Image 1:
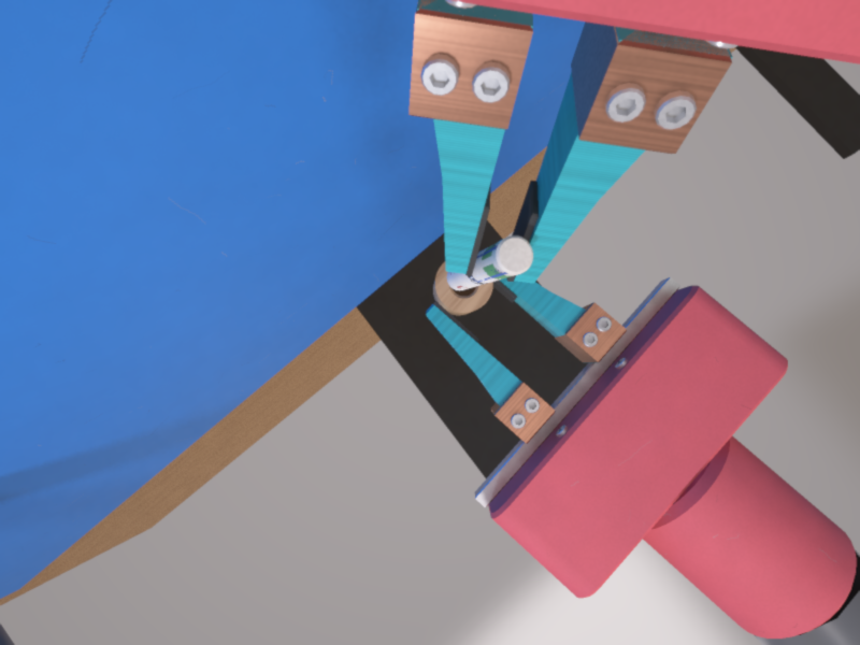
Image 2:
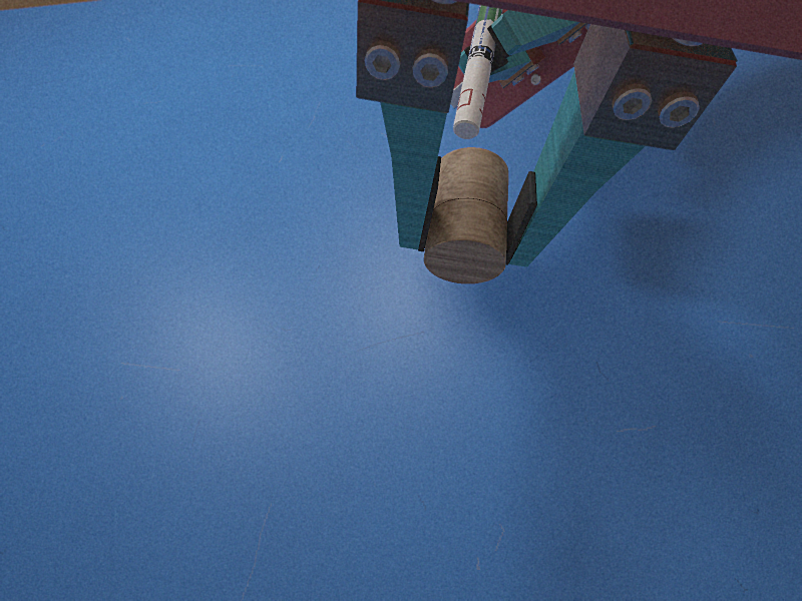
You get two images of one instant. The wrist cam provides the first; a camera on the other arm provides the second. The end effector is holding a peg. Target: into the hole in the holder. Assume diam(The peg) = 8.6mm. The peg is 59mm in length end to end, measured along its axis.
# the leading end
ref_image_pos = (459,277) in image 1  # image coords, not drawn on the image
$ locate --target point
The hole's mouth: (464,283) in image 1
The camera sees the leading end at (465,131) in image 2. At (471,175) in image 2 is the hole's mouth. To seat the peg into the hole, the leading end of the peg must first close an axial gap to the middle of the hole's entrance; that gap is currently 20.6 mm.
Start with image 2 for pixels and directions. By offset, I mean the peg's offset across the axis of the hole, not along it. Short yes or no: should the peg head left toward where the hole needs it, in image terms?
No
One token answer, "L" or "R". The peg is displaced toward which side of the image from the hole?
L
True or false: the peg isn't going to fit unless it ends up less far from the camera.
True
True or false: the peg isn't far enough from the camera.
False
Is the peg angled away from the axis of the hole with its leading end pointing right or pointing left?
Left
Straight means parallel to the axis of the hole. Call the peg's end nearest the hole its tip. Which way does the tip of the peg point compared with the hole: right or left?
Left
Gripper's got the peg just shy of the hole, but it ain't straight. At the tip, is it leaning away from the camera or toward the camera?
Away
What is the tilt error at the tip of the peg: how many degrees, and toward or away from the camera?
6° away from the camera
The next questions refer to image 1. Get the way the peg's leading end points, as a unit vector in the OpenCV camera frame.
[-0.16, -0.01, 0.99]
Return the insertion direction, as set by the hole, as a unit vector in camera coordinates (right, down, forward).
[-0.02, 0.01, 1.00]
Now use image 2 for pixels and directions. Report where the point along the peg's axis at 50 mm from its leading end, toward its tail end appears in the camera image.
(487,22)
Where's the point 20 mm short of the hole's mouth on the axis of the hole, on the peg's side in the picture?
(475,127)
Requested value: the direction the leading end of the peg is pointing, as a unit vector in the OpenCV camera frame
[-0.21, 0.92, -0.34]
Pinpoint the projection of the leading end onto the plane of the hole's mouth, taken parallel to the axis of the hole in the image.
(461,179)
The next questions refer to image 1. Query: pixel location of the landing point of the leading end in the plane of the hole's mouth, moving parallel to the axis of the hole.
(454,283)
